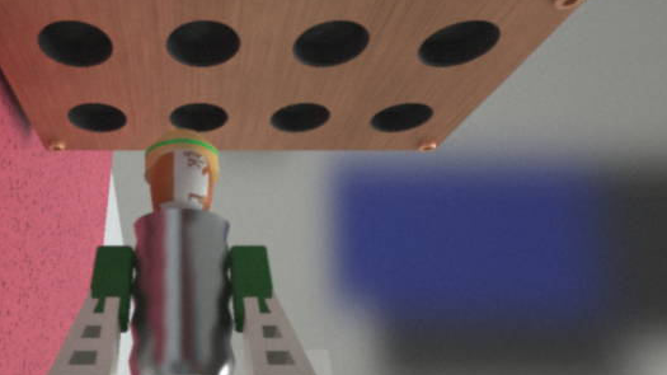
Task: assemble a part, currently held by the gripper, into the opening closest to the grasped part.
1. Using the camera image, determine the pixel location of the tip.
(181, 140)

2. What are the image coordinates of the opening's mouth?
(203, 45)

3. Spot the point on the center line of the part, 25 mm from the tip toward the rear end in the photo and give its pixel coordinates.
(181, 226)

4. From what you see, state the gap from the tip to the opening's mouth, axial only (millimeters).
27.8 mm

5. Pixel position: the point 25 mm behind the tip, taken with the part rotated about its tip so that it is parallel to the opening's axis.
(181, 228)

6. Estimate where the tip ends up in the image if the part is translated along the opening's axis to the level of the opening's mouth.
(181, 53)

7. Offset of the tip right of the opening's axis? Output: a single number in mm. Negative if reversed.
-6.2

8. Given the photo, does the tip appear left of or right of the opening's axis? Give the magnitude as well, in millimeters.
Left, 6.2 mm

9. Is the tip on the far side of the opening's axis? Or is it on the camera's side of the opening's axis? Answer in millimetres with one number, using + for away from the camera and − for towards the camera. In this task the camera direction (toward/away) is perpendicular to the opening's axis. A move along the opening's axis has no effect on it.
+3.8

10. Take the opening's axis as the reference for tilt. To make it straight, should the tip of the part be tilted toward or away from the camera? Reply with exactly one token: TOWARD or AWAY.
TOWARD

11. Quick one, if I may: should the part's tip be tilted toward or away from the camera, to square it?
Toward
